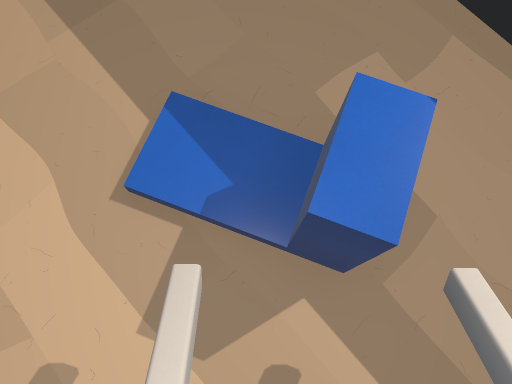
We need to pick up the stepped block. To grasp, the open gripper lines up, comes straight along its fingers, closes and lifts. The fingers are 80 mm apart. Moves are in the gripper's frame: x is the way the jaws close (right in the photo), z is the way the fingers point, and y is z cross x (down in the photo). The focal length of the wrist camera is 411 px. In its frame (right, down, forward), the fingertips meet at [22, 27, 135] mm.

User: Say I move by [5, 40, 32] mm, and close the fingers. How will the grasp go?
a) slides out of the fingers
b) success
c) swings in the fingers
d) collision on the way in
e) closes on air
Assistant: e

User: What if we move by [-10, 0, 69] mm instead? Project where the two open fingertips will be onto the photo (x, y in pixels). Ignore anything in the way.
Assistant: [196, 170] and [366, 173]

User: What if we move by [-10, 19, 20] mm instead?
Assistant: [183, 273] and [386, 276]

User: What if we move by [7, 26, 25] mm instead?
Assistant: [228, 277] and [420, 280]

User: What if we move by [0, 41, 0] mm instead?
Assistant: [206, 353] and [415, 355]

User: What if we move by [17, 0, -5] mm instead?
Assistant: [255, 285] and [504, 288]

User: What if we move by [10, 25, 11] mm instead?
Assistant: [235, 299] and [441, 302]
